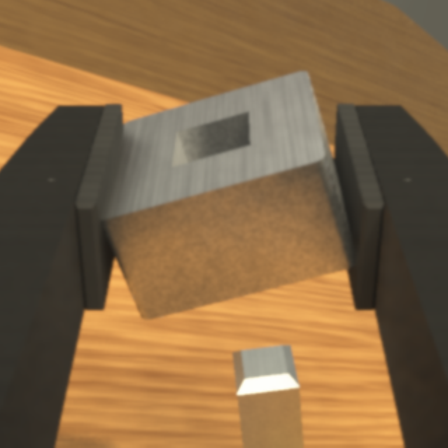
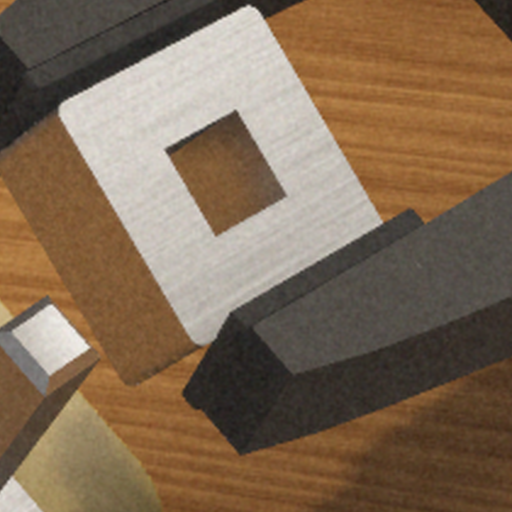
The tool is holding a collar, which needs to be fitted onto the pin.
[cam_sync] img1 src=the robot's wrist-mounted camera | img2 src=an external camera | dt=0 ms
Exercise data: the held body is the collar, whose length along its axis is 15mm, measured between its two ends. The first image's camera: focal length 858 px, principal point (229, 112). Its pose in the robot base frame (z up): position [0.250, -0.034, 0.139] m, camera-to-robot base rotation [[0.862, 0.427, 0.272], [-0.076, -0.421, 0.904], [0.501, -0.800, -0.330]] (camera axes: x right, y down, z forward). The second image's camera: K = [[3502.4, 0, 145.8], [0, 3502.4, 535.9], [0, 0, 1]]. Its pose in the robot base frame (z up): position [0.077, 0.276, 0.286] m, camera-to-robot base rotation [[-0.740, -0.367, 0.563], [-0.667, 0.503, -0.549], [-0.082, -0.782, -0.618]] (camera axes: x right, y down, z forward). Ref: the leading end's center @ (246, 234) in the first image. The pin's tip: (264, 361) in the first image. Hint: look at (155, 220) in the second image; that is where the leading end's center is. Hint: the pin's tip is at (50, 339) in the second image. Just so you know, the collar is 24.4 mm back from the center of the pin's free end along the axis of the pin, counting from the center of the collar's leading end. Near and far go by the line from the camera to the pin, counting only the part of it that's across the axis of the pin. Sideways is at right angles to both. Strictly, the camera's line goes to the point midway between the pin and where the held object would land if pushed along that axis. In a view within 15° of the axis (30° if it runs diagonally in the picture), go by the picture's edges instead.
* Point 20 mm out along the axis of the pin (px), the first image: (253, 249)
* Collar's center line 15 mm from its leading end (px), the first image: (211, 138)
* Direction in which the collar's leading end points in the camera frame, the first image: [0.30, 0.87, 0.39]
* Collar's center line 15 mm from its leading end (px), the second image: (226, 172)
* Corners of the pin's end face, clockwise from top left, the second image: (11, 331), (51, 303), (89, 347), (49, 375)
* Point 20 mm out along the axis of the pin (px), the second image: (116, 247)
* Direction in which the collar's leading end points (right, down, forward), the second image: [-0.46, 0.24, 0.85]
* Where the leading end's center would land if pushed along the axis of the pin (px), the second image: (73, 333)
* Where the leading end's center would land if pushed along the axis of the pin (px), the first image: (260, 375)
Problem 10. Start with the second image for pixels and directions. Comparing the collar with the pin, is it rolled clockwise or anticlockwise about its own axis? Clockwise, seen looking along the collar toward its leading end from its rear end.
Clockwise
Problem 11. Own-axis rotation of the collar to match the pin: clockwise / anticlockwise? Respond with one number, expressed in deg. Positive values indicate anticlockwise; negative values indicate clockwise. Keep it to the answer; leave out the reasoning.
4.4
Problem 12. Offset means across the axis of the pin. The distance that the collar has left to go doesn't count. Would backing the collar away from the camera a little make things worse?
Yes
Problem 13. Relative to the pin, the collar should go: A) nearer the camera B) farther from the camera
A
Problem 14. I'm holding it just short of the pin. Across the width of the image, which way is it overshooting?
To the right.
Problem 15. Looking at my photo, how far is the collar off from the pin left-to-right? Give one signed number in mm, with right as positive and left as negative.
+1.6 mm
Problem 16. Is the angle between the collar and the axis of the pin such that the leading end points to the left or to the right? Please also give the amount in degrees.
Left, 11.0 deg
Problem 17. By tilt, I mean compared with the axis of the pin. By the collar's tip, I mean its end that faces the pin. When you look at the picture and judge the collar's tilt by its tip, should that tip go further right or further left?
The tip should go further right.
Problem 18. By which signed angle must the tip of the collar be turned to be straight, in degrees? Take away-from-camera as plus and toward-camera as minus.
-5.5°
